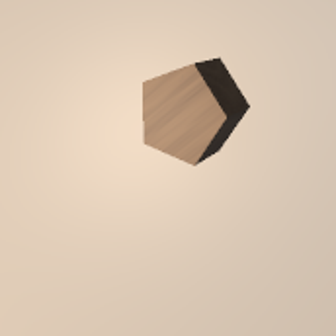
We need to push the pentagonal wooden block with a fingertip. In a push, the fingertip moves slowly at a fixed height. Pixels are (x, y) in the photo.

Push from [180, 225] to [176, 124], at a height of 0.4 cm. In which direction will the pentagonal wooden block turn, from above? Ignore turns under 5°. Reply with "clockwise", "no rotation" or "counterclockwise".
clockwise
